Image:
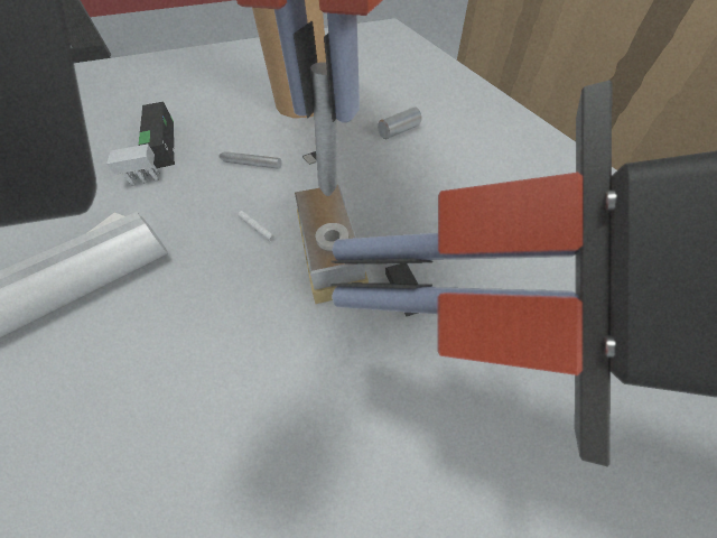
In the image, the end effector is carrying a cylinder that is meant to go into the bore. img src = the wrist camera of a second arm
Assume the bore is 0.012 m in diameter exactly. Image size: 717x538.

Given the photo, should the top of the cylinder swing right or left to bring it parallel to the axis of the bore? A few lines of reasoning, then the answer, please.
Bottom at (327, 193)
50 mm back along its center line: (325, 119)
If it were straight, that would be at (317, 115)
The difference has a component of 7.6 px right
At about 1.94 px/mm, that's 7.6 / 1.94 = 3.9 mm
Its top leans asin(3.9 / 50) = 4° that way, so its bottom points left
Answer: left
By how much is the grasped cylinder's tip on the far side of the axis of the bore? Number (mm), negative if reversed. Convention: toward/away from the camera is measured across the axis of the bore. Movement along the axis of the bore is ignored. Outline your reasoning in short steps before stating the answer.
Bottom at (327, 193), bore at (331, 234)
Gap along the axis ≈ 35.8 mm
Pushed straight in, it lands at (333, 232)
Its miss has a component of 2.0 px away from the camera
Scale that way ≈ 0.97 px/mm
Offset = 2.0 / 0.97 = 2.1 mm
Answer: 2.1
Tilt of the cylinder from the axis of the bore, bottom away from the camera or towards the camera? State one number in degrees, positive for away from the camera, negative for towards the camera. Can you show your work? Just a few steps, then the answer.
Bottom at (327, 193)
50 mm back along its center line: (325, 119)
If it were straight, that would be at (317, 115)
The difference has a component of 4.3 px towards the camera
At about 0.95 px/mm, that's 4.3 / 0.95 = 4.5 mm
Its top leans asin(4.5 / 50) = 5° that way, so its bottom points away from the camera
Answer: 5
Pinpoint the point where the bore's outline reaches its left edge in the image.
(323, 235)
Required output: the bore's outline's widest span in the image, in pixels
16 px
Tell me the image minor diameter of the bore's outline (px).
12 px
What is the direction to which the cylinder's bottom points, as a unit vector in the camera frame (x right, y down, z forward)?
[-0.07, 0.53, 0.84]
